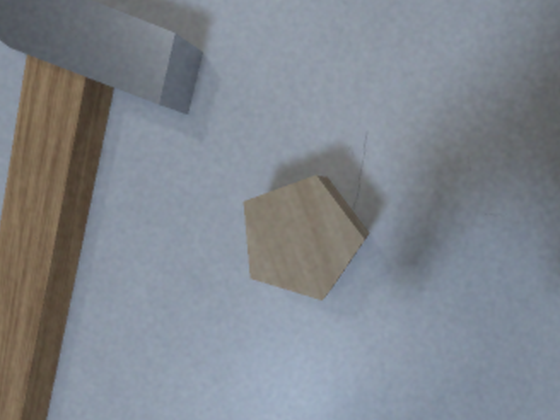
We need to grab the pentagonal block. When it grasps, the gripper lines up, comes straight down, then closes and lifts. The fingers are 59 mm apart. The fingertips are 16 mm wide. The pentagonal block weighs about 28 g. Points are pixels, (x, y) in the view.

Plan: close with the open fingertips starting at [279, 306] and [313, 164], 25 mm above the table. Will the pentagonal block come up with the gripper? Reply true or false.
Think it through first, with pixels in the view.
Way in: clear.
The fingers overlap it by 4 mm from their tips.
Width at the pads: 46 mm
Once gripped, the pads press on it head-on.
Weight: about 28 g
Center of mass: [306, 236], 3 mm horizontally from the middle of where it's gripped
The pads can hold that.
Answer: true
